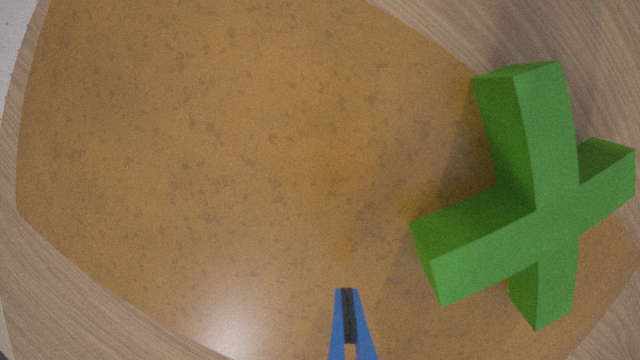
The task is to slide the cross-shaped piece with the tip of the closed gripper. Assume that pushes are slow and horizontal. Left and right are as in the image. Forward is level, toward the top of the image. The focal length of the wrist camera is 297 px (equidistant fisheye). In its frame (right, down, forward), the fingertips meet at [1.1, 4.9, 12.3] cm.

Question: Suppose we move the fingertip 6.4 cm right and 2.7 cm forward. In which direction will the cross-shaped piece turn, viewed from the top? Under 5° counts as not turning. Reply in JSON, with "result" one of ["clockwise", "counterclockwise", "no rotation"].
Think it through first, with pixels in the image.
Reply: The push goes from [345, 293] to [492, 233].
In the image, it goes mostly right.
The center of mass is at [538, 210].
The push's line passes through the center of mass.
Pushing right, through the center of mass, slides it with almost no turn.
Answer: {"result": "no rotation"}

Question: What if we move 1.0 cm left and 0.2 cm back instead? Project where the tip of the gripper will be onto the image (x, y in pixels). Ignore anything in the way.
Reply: [322, 296]

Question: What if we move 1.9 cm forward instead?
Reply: [347, 257]

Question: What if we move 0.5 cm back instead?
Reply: [345, 301]

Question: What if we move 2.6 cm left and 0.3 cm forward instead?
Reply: [286, 287]

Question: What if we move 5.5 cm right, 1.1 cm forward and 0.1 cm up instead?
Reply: [467, 267]
